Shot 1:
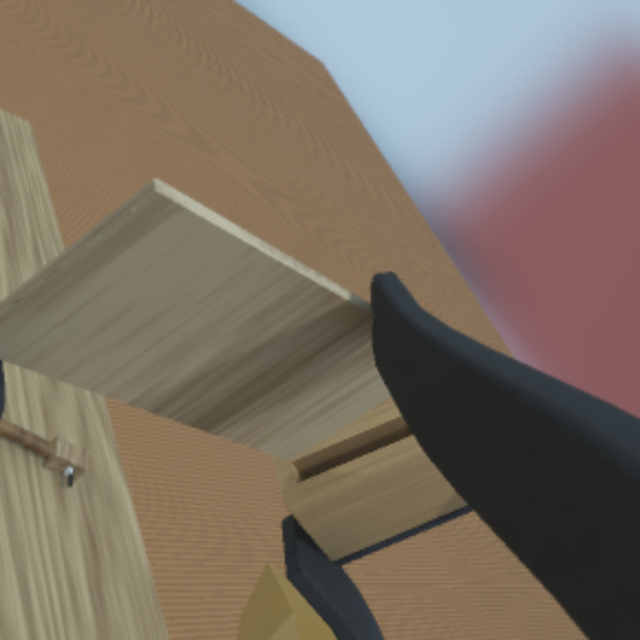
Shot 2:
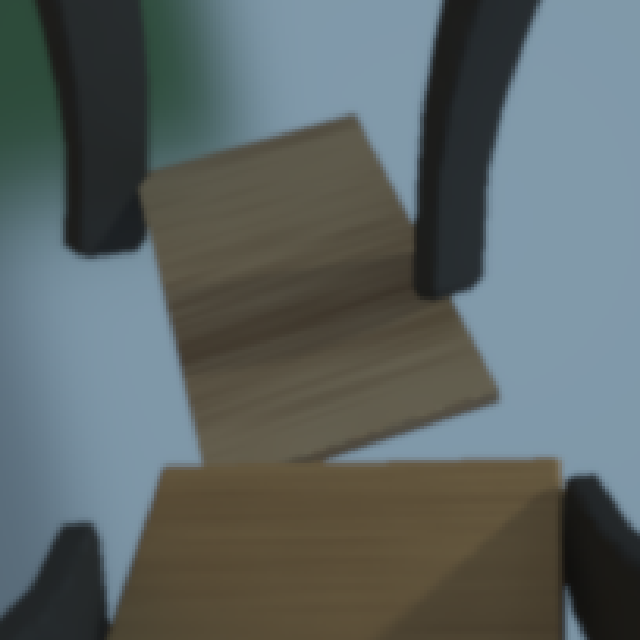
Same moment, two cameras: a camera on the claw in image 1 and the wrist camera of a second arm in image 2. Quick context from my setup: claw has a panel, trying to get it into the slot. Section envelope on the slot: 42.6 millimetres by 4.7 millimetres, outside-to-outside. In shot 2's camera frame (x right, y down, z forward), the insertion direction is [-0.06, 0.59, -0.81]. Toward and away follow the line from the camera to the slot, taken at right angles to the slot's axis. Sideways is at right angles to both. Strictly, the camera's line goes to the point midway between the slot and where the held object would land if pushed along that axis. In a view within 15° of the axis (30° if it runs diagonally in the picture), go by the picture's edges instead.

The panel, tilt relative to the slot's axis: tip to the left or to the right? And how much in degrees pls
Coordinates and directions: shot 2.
21° right

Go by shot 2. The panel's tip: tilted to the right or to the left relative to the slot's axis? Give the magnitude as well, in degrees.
21° right

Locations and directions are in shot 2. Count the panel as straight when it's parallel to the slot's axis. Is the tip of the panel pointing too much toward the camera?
Yes

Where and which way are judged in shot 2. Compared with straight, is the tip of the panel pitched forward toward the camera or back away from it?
The tip is pitched forward toward the camera.

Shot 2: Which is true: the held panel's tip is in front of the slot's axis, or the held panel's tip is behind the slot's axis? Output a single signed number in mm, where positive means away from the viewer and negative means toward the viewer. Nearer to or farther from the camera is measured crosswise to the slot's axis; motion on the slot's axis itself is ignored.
2

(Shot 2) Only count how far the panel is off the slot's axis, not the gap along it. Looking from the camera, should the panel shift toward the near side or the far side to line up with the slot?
Near side

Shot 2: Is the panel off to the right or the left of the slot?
It's off to the left.

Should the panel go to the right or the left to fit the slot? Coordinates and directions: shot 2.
It should go to the right.

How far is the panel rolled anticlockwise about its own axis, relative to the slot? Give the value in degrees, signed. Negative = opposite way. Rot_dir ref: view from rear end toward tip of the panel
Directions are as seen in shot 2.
-2

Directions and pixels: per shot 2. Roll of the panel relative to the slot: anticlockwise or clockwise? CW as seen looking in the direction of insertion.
clockwise

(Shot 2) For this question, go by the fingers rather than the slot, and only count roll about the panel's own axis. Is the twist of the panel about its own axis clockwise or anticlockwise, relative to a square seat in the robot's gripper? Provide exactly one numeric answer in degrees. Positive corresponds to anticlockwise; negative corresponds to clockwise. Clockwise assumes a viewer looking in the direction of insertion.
7
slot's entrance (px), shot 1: (391, 431)
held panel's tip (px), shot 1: (365, 406)
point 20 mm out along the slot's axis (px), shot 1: (366, 385)
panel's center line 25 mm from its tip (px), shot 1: (285, 370)
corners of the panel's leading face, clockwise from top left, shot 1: (286, 449), (446, 347), (451, 359), (289, 461)
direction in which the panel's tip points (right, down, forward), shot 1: [0.62, 0.47, 0.63]
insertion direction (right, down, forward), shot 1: [0.30, 0.68, 0.67]
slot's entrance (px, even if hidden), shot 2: (364, 495)
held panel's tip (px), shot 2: (358, 443)
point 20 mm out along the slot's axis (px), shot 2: (380, 384)
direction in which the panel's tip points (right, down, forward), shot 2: [0.32, 0.55, -0.77]
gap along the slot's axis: 10 mm
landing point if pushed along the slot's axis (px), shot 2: (348, 503)
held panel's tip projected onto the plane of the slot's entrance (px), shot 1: (378, 429)
